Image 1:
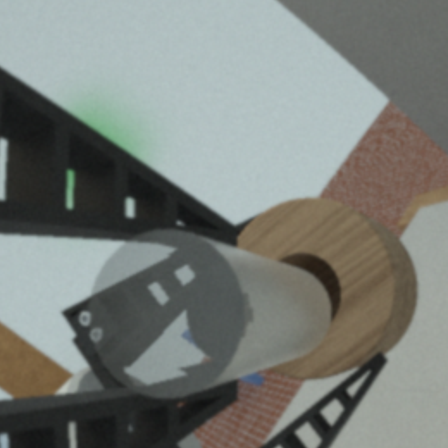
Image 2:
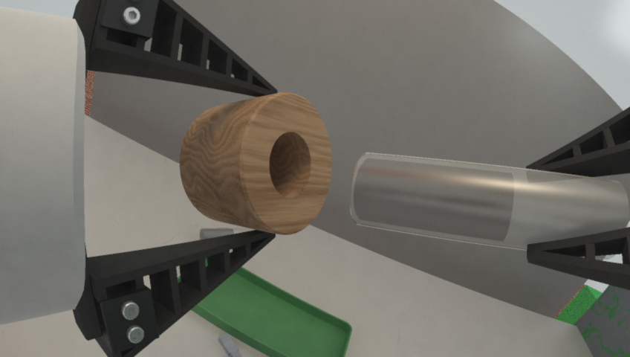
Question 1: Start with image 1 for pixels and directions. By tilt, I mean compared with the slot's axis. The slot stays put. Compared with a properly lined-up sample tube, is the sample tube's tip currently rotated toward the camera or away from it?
The tip is rotated 8.1° away from the camera.
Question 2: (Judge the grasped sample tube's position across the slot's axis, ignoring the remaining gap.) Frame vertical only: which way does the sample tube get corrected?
Toward the top
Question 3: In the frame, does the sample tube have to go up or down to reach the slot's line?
It has to go up in the frame.
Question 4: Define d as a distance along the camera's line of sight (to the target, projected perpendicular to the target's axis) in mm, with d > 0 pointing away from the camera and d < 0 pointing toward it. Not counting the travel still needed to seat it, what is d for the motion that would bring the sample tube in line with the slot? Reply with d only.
6.0
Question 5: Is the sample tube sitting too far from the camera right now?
No
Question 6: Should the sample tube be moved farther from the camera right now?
Yes
